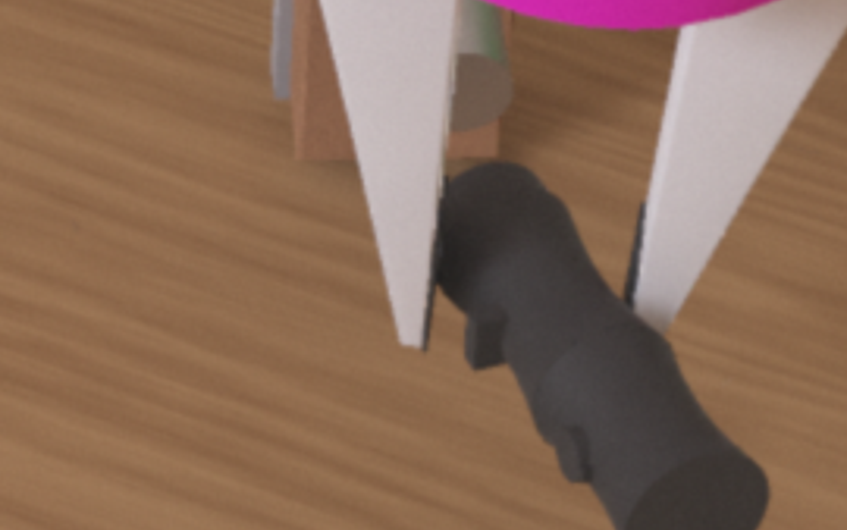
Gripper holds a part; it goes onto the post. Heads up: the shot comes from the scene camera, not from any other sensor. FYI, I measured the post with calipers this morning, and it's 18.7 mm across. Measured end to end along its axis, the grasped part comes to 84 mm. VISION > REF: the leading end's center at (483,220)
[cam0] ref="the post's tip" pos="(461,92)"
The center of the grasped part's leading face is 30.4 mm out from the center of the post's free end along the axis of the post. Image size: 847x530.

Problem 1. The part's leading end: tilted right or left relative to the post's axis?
Left
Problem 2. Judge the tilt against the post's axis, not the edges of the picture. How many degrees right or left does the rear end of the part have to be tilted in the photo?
18° left.
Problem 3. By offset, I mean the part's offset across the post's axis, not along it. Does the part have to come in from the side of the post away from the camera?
Yes
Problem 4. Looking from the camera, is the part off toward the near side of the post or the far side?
Far side
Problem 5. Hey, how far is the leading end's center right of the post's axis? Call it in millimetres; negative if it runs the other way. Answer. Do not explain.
0.3
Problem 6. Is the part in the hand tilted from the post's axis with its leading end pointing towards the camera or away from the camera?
Away
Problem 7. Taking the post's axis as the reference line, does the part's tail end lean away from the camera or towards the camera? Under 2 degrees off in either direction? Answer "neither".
Towards
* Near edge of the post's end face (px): (455,53)
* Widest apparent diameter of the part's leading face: 140 px
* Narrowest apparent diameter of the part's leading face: 103 px
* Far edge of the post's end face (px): (467,131)
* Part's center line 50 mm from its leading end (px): (604,389)
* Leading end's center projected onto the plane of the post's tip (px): (464,99)
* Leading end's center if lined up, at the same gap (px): (480,213)
